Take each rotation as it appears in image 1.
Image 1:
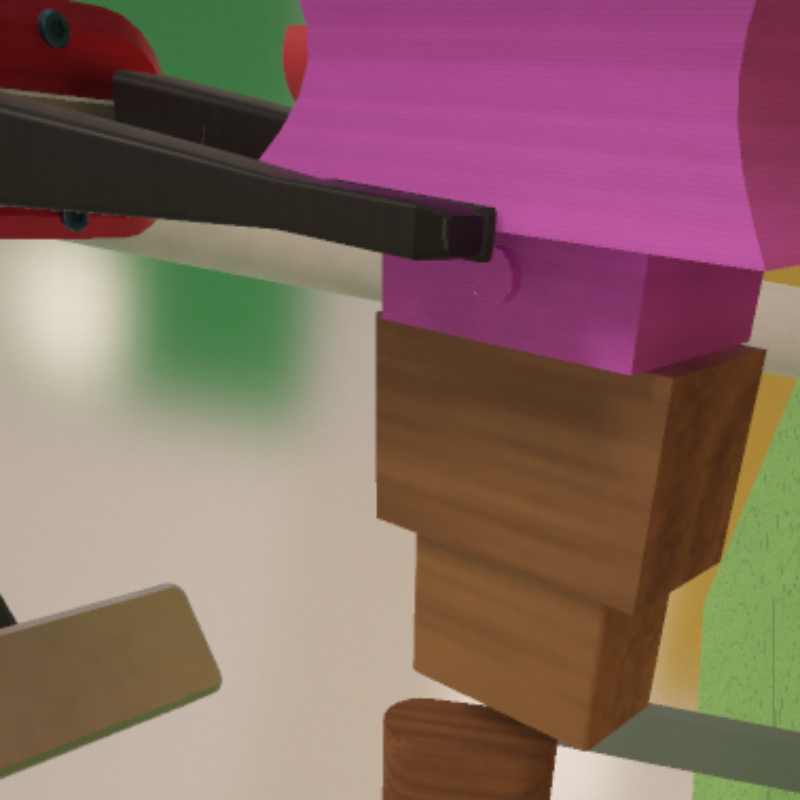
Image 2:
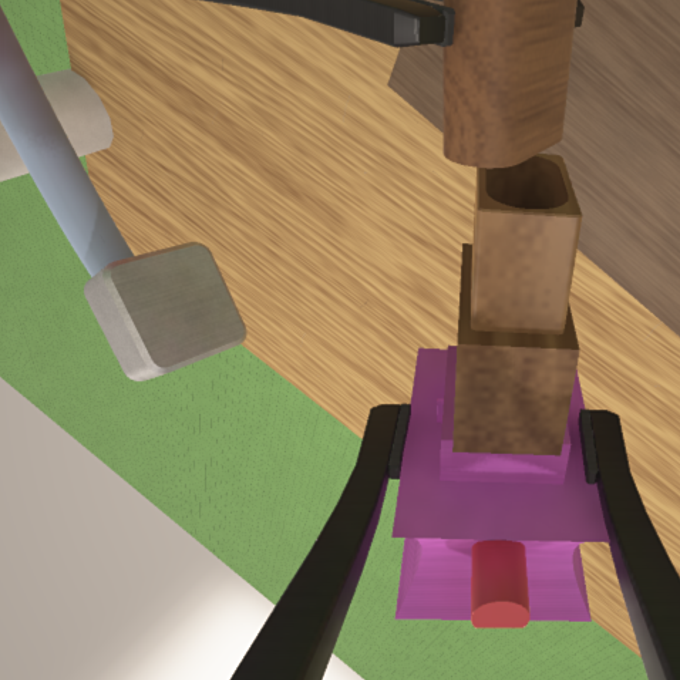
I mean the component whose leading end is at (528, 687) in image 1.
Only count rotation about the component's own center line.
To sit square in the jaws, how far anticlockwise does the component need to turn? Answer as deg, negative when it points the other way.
2
